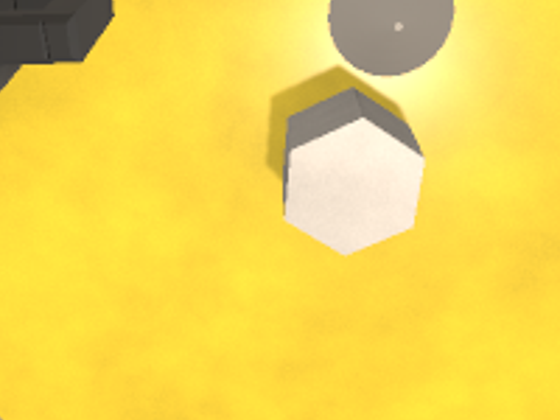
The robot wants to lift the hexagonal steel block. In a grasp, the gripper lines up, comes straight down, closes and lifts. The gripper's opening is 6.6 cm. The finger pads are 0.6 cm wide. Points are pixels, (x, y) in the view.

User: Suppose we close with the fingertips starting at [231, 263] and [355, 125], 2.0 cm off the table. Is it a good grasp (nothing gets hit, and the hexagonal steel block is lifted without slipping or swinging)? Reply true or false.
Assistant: false
